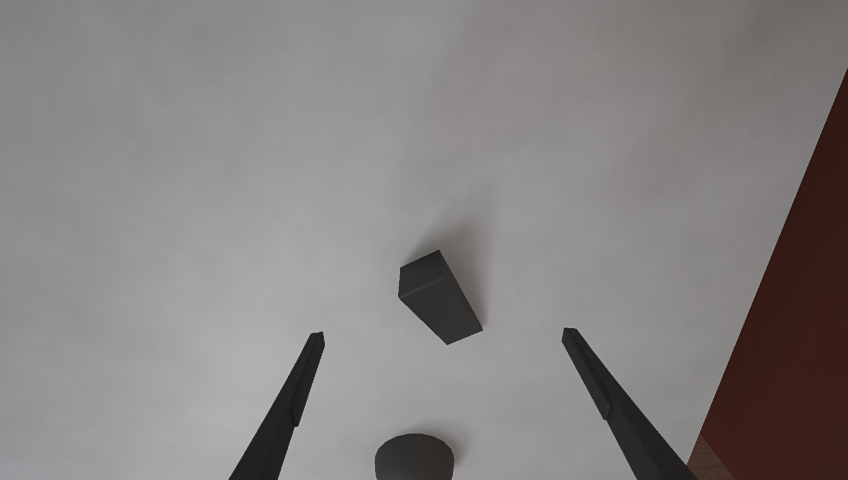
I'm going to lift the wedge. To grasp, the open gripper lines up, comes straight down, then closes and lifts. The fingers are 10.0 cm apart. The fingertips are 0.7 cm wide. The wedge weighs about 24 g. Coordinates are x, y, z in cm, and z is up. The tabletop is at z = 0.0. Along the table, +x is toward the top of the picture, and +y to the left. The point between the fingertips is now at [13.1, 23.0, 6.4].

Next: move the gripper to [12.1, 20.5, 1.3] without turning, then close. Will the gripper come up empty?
No.

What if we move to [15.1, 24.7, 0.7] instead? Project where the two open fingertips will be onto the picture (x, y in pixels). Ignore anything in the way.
[311, 237] and [497, 235]

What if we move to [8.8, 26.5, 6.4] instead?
[259, 411] and [473, 406]
